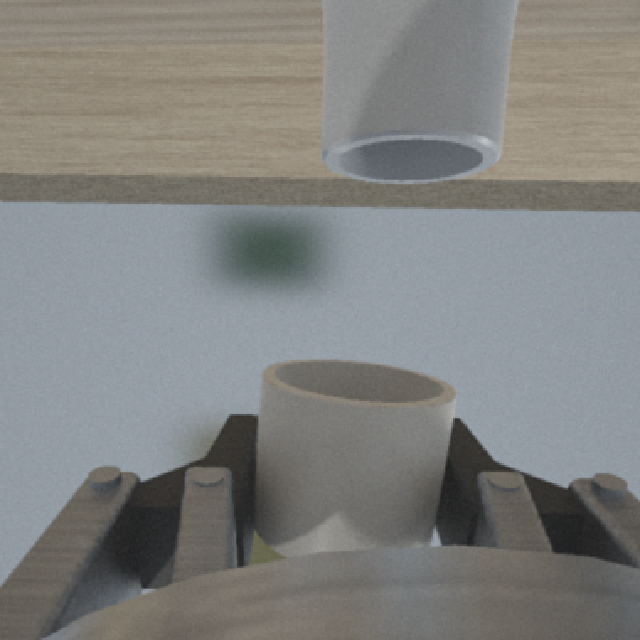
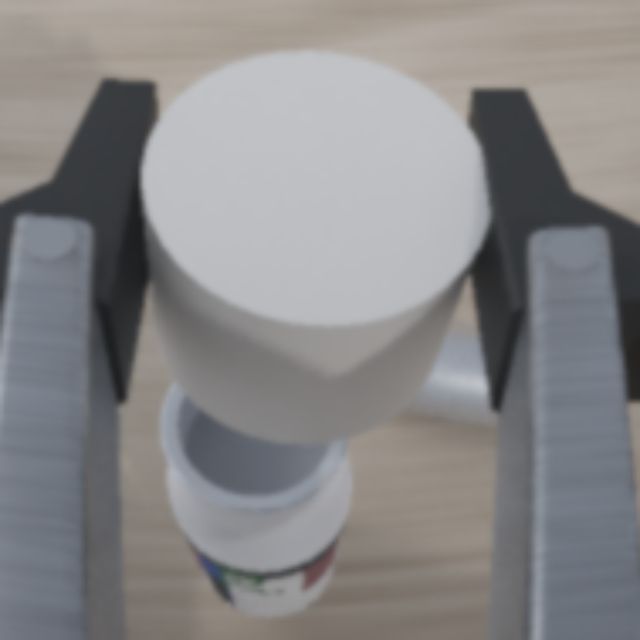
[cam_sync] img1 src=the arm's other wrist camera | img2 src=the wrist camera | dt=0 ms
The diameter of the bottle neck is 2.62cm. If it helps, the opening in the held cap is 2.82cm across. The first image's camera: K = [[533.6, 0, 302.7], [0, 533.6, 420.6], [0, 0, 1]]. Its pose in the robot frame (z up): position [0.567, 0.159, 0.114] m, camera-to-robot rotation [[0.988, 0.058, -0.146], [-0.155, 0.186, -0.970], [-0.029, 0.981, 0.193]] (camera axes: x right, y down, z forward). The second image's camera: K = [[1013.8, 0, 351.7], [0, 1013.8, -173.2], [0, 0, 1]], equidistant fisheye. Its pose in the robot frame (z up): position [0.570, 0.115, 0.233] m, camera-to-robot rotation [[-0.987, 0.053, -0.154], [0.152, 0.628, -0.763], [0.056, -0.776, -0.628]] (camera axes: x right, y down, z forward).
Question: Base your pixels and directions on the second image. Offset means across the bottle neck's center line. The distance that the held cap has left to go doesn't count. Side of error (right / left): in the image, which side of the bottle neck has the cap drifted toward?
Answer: Right
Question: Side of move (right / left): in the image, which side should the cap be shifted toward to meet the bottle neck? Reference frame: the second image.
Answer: Left
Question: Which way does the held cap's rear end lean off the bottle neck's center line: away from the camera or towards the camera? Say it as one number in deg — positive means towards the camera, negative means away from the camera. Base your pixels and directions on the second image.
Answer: -6
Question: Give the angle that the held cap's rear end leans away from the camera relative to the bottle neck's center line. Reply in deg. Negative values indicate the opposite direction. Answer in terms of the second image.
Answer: 6
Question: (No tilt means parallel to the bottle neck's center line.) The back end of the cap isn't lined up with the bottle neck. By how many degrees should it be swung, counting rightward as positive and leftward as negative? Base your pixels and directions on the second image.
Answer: -3°
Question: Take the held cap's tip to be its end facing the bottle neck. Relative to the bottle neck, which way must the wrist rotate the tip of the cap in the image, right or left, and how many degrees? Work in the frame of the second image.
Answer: Right, 3 degrees
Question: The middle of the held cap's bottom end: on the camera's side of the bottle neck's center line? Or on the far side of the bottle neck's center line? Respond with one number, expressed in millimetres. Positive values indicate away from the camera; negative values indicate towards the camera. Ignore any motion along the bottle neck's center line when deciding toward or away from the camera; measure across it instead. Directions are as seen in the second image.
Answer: 2.9
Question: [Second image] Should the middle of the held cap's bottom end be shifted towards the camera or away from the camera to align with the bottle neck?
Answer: Towards
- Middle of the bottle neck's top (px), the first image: [408, 162]
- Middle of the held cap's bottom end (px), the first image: [358, 378]
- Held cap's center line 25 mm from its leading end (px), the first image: [342, 513]
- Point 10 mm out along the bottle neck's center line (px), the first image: [403, 232]
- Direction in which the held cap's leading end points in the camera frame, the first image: [0.08, -0.95, -0.30]
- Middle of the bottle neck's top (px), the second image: [254, 424]
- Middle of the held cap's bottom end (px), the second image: [298, 316]
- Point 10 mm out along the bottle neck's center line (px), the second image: [252, 403]
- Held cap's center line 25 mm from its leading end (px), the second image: [316, 187]
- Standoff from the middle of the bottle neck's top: 33.0 mm
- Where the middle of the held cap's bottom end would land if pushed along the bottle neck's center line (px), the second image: [295, 405]
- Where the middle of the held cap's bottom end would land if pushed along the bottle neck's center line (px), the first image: [368, 167]
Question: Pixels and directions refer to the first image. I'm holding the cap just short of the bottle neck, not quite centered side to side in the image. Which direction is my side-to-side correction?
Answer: Rightward.
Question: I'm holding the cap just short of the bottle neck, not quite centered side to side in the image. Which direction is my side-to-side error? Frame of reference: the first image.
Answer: Leftward.
